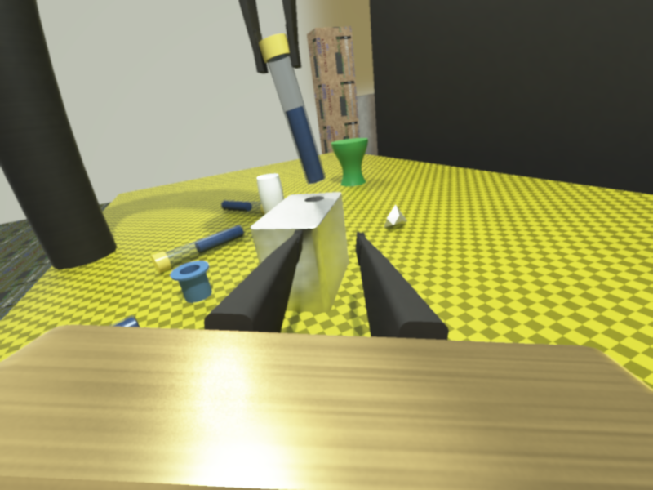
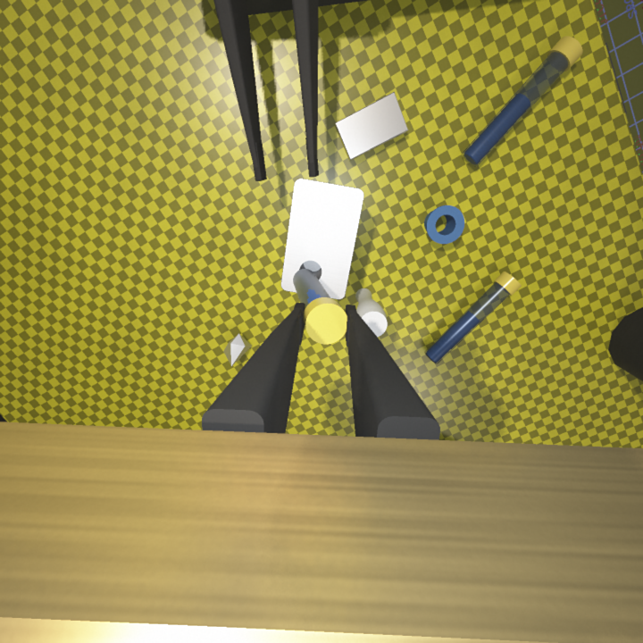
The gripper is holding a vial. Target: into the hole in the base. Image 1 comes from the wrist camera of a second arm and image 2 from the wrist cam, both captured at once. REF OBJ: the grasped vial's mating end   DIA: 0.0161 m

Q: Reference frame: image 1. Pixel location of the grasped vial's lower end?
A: [316, 180]
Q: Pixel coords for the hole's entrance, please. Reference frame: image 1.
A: [314, 199]
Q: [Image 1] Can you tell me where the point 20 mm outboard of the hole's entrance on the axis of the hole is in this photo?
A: [310, 174]
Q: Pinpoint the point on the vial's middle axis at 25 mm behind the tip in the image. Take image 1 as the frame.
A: [306, 149]
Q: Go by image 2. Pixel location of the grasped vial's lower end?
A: [304, 279]
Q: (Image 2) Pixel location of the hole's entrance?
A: [310, 271]
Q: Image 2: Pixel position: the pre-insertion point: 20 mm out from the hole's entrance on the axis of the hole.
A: [309, 277]
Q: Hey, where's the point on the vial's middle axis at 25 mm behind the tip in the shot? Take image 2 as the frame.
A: [308, 287]
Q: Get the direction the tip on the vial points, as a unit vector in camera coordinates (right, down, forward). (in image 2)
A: [-0.14, -0.30, 0.94]
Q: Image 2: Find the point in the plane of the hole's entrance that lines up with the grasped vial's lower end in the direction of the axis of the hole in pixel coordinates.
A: [305, 275]
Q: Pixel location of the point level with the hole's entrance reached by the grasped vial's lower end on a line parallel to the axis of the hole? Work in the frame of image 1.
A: [318, 197]
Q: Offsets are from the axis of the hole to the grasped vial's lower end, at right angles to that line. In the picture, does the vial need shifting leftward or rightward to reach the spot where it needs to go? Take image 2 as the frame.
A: It needs shifting rightward.
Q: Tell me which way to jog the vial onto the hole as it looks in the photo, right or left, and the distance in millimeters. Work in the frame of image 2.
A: Right, 4 millimeters
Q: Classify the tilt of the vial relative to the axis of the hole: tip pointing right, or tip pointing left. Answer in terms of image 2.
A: left
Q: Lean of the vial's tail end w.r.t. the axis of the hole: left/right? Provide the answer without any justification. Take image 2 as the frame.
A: right
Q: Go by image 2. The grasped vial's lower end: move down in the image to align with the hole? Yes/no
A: no
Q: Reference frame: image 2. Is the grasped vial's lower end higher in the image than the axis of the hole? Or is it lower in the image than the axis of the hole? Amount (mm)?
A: 3 mm lower
